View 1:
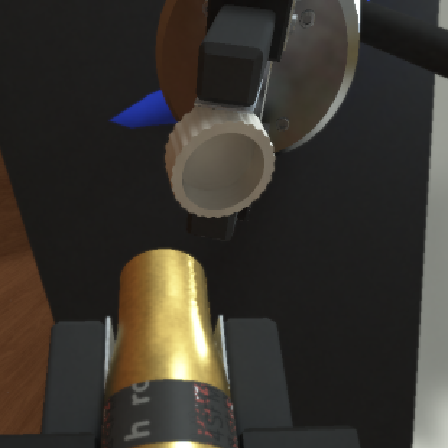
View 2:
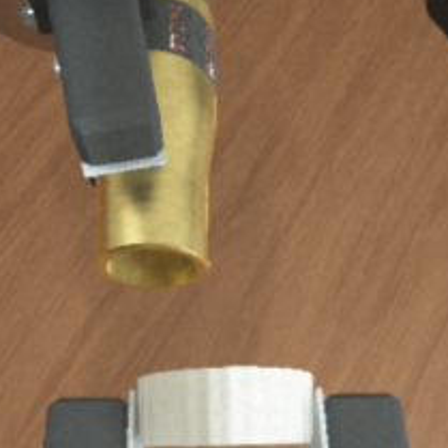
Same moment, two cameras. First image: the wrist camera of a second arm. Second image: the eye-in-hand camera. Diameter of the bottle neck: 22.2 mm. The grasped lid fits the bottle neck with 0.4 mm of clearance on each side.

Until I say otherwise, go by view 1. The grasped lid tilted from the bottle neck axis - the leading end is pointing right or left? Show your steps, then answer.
Leading end at [223, 174]
10 mm back along its center line: [214, 154]
If it were straight, that would be at [219, 154]
The difference has a component of 4.4 px left
At about 3.52 px/mm, that's 4.4 / 3.52 = 1.2 mm
Its rear end leans asin(1.2 / 10) = 7° that way, so its leading end points right
Answer: Right
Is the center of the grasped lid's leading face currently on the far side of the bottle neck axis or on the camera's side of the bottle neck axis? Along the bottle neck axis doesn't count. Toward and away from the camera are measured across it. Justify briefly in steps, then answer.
View 1: leading end at [223, 174], bottle neck at [162, 280]
View 2: leading end at [224, 378], bottle neck at [153, 269]
Let g be the gap along the axis, d the offset away from view 1's camera, and s the offset to the right in view 1
s ≈ 19.0 mm
In view 1 it looks 28.1 mm out along the axis: 0.72 g - 0.69 d + 0.08 s = 28.1
In view 2 it looks 11.8 mm across the axis (right is positive): -1.0 d + 0.07 s = 11.8
Solving: g = 26.9 mm, d = -10.5 mm
Answer: Camera's side
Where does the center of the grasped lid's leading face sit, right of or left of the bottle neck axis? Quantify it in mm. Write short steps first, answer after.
Leading end at [223, 174], bottle neck at [162, 280]
Gap along the axis ≈ 26.8 mm
Pushed straight on, it lands at [235, 239]
Its miss has a component of 76.7 px right
Scale that way ≈ 4.03 px/mm
Offset = 76.7 / 4.03 = 19.0 mm
Answer: Right, 19.0 mm
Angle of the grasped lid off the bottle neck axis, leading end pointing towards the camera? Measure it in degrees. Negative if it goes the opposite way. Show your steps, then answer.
Leading end at [223, 174]
10 mm back along its center line: [214, 154]
If it were straight, that would be at [219, 154]
The difference has a component of 0.9 px towards the camera
At about 3.27 px/mm, that's 0.9 / 3.27 = 0.3 mm
Its rear end leans asin(0.3 / 10) = 2° that way, so its leading end points away from the camera
Answer: -2
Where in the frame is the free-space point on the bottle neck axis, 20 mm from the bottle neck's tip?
[160, 230]
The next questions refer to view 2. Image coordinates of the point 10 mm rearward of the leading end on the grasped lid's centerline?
[226, 438]
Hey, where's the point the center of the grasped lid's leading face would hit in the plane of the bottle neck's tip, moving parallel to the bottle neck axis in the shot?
[221, 228]
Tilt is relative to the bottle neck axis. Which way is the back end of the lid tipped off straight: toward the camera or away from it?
The back end is tipped away from the camera.
